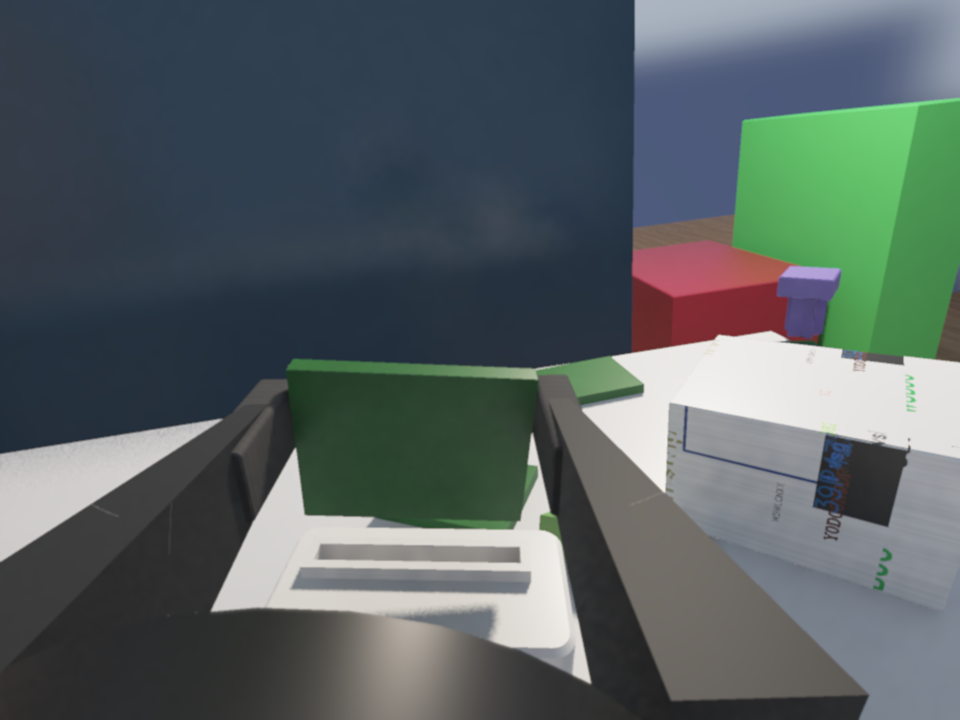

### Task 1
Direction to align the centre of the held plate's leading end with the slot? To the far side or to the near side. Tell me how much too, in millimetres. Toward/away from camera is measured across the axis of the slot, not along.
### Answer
0.2 mm to the far side
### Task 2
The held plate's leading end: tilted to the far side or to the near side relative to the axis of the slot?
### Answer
Far side
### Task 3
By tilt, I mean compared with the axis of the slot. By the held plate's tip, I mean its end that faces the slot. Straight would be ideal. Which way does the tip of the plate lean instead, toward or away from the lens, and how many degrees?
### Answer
Away from the lens, 4°
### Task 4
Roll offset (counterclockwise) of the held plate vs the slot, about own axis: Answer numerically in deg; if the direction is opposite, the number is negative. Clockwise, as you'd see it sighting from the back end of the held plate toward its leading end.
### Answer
+3
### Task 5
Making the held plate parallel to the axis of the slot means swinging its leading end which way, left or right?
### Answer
Right
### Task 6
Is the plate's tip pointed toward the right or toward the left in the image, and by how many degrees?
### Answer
Toward the left, 3°
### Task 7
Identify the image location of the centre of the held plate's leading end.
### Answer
[414, 511]
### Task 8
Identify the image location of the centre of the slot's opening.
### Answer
[417, 553]
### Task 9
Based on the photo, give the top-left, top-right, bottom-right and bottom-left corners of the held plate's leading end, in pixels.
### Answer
[310, 501], [518, 507], [520, 522], [304, 516]
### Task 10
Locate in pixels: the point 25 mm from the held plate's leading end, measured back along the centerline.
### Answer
[414, 449]
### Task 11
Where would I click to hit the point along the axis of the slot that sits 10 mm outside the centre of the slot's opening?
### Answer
[416, 529]
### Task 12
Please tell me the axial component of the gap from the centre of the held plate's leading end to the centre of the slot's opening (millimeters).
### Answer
17.5
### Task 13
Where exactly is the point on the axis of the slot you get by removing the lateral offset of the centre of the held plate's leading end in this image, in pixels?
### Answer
[414, 511]
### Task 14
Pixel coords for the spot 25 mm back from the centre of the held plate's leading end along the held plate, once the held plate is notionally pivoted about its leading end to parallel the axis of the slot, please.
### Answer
[409, 445]
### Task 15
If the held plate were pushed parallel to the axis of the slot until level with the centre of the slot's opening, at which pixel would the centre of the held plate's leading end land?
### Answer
[417, 553]
